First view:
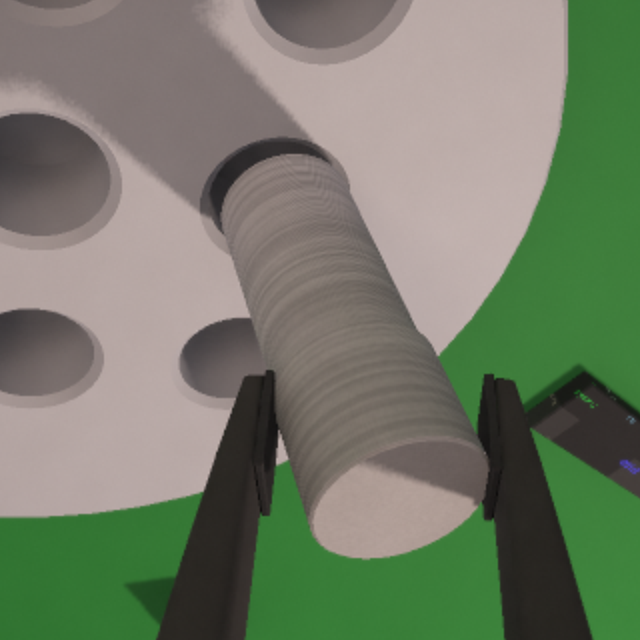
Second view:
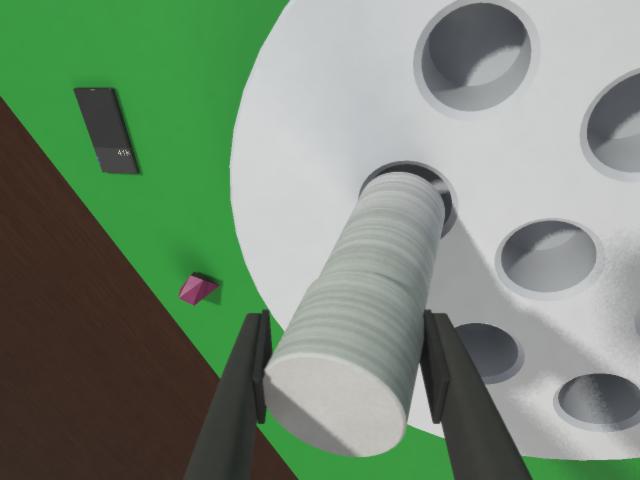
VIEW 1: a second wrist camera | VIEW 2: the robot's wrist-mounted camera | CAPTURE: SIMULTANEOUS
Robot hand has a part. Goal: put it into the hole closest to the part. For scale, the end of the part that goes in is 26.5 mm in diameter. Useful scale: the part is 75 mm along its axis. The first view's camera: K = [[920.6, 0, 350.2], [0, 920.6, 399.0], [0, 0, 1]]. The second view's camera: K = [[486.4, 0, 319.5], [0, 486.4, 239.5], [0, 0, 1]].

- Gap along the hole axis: 3.0 mm
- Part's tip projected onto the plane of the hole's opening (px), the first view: (283, 203)
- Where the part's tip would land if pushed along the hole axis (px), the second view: (402, 206)
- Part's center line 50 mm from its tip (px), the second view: (361, 320)

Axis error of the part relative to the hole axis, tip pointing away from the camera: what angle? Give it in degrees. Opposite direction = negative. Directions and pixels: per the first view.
0
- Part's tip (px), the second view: (400, 211)
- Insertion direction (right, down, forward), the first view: [-0.23, -0.73, 0.64]
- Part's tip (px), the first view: (286, 212)
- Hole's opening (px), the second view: (406, 206)
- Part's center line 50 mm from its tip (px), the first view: (355, 385)
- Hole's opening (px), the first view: (276, 204)
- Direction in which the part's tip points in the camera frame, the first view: [-0.28, -0.71, 0.65]
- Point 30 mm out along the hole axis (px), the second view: (393, 262)
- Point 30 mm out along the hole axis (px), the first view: (305, 302)

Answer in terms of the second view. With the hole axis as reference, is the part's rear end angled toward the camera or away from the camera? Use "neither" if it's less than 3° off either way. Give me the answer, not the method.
neither
